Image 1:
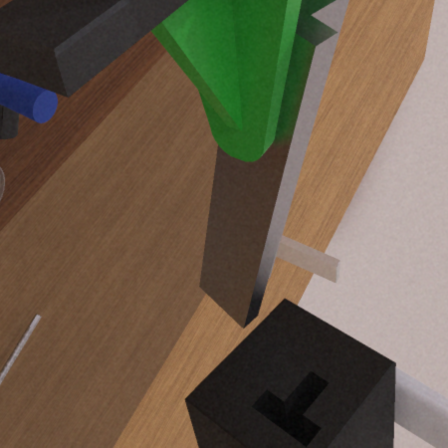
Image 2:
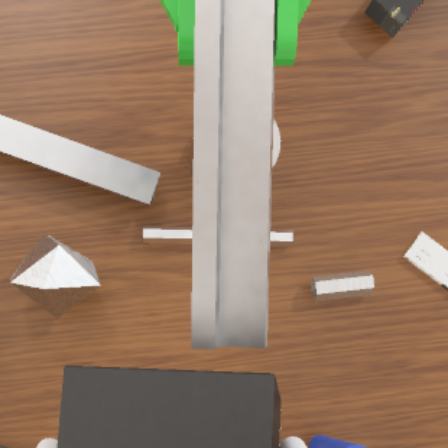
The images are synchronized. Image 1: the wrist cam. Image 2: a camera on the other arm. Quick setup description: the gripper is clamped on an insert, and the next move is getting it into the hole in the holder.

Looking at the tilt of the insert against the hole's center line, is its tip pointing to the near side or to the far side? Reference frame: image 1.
Far side
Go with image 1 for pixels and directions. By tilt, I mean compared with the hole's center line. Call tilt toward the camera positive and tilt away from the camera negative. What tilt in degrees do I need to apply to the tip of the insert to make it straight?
+14°
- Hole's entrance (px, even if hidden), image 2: [162, 378]
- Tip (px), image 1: [242, 288]
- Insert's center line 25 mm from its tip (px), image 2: [233, 242]
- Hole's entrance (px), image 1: [299, 400]
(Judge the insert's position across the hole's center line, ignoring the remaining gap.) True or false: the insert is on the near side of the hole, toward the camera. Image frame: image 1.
False
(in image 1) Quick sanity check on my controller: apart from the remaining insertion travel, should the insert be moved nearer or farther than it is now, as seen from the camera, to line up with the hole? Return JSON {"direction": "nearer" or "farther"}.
{"direction": "nearer"}
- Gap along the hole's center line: 13 mm
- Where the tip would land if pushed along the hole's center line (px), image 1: [247, 319]
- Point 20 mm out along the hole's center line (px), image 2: [168, 287]
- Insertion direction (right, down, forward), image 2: [-0.07, 0.99, -0.14]
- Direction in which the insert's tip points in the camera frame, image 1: [-0.11, 0.67, 0.73]
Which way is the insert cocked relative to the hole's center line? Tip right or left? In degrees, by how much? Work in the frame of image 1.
12 deg left
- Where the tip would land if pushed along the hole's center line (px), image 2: [228, 398]
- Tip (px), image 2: [231, 345]
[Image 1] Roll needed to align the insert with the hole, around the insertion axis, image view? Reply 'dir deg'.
ccw 2
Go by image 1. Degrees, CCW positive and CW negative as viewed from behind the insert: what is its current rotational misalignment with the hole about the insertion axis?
-2°
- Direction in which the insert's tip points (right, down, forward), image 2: [-0.01, 0.98, 0.18]
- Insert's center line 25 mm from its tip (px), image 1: [254, 237]
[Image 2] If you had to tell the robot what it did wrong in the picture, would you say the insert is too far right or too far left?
I'd say it's too far right.
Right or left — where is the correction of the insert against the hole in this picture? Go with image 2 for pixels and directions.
Left
